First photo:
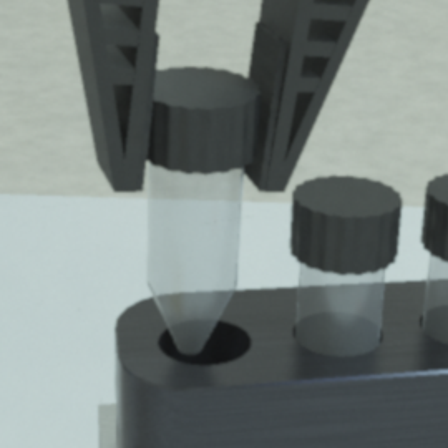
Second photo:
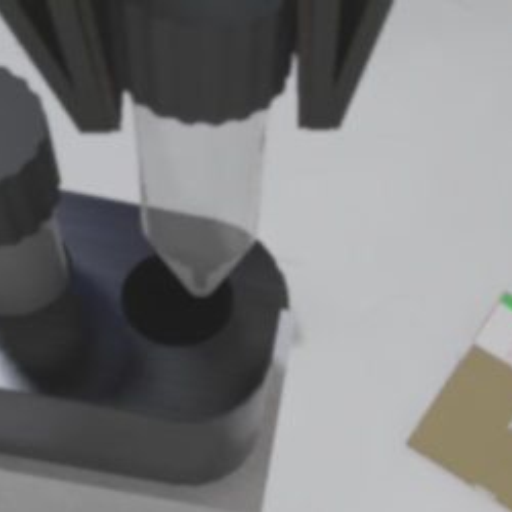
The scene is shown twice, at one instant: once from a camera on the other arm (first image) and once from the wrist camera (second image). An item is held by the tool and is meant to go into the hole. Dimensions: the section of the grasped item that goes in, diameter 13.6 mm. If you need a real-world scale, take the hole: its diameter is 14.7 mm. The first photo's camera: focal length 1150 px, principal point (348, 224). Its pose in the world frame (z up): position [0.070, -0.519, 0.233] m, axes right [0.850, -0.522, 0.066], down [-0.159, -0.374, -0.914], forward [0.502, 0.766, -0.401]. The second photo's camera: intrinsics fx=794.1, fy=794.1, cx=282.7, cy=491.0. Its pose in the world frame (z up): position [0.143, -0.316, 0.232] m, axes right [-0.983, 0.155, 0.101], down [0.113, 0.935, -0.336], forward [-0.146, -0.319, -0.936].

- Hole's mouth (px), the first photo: (205, 341)
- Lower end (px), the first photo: (189, 348)
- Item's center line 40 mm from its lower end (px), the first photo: (198, 107)
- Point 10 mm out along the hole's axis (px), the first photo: (206, 284)
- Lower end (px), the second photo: (200, 285)
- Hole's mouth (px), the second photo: (177, 297)
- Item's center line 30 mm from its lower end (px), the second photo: (201, 91)
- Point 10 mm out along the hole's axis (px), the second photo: (175, 250)
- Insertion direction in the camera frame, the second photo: [-0.10, 0.34, 0.94]
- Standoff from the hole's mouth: 0.2 mm
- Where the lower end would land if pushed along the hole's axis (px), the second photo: (200, 286)
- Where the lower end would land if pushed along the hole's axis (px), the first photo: (189, 349)

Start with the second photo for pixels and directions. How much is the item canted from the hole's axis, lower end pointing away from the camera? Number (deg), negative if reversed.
-3.3

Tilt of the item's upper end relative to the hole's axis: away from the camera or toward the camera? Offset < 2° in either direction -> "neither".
Away

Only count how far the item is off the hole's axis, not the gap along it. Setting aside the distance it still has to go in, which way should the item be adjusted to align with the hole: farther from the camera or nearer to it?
Nearer

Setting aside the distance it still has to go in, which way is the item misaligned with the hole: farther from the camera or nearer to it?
Farther

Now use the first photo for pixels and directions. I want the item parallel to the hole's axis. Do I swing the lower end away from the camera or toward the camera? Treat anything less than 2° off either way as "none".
Toward

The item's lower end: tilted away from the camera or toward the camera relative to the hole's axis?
Away
